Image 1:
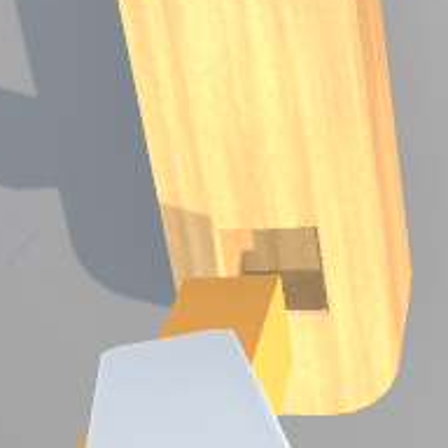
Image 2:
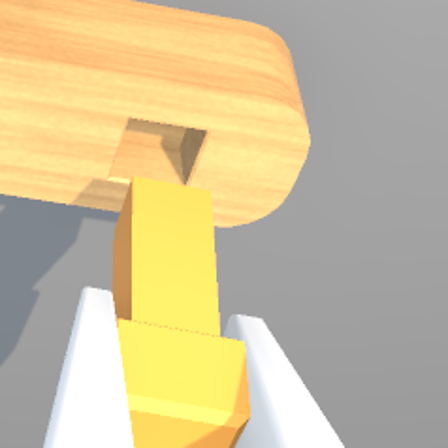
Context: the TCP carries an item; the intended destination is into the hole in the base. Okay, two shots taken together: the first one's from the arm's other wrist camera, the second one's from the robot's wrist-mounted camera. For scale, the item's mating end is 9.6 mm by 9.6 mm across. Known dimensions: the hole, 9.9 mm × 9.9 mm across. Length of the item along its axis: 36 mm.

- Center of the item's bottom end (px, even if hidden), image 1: (239, 315)
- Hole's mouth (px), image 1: (271, 272)
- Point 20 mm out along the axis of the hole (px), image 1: (237, 388)
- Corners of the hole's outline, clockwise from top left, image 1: (217, 233), (313, 229), (325, 311), (231, 313)
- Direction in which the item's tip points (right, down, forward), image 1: [0.28, -0.45, 0.85]
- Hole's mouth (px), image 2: (157, 156)
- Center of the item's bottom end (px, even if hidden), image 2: (161, 208)
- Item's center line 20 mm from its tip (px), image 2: (163, 331)
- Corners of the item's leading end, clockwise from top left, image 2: (136, 177), (204, 189), (185, 238), (120, 226)
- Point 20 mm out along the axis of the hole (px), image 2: (169, 273)
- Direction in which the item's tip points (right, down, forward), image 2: [0.06, -0.65, 0.76]
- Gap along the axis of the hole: 7.1 mm
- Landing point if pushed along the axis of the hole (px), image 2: (157, 169)
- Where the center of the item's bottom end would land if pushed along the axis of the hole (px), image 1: (251, 277)

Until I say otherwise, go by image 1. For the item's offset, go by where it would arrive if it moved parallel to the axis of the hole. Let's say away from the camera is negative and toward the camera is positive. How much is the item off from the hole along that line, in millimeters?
-1.3 mm

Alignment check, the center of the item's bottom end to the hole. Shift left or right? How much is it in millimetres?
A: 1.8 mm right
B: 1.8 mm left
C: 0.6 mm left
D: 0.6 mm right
A

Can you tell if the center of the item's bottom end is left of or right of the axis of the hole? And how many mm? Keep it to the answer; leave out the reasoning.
1.8 mm left

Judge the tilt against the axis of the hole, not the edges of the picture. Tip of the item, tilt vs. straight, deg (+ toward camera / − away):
-3°

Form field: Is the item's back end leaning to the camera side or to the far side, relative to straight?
The back end leans 3° to the camera side.

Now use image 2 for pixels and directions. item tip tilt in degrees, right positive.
3

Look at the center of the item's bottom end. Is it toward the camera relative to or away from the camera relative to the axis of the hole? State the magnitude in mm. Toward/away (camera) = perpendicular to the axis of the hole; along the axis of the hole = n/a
2.2 mm away

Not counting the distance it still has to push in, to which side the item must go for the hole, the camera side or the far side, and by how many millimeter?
To the camera side, 2.2 mm.
